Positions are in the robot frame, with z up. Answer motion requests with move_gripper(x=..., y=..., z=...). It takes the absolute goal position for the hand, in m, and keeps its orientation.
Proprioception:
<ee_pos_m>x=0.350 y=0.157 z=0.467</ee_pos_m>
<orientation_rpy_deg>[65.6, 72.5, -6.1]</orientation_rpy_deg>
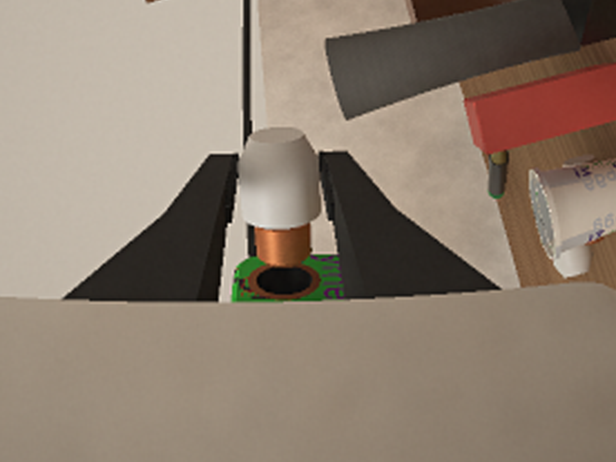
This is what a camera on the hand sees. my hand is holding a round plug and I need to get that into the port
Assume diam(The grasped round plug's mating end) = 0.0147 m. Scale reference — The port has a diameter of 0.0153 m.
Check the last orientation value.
[65.6, 72.5, -6.1]

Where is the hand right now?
x=0.350 y=0.157 z=0.467
